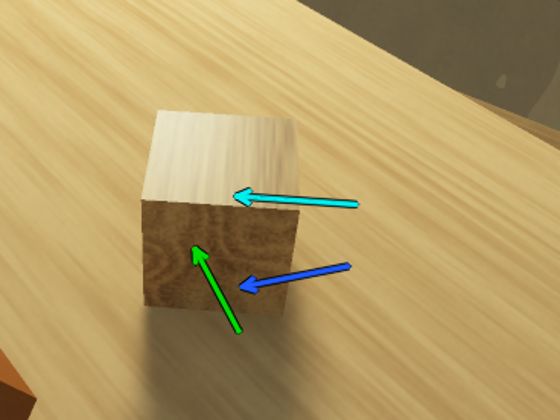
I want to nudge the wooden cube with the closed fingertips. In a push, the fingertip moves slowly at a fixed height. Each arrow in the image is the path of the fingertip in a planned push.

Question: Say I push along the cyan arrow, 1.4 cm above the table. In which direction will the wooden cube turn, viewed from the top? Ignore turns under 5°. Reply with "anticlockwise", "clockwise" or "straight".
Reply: anticlockwise
